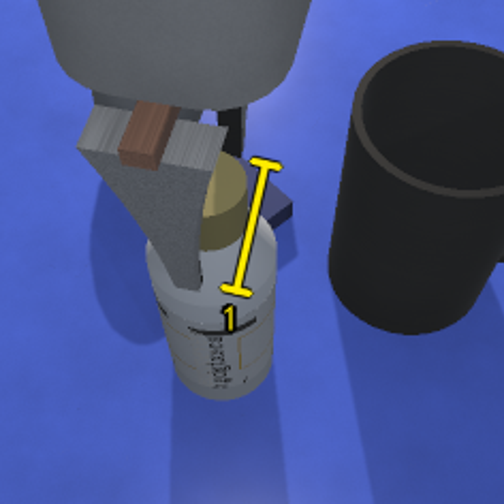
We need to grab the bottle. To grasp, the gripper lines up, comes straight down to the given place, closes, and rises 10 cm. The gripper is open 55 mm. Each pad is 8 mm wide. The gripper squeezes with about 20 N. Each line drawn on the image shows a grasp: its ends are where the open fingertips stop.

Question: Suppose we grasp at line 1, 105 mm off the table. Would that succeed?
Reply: No
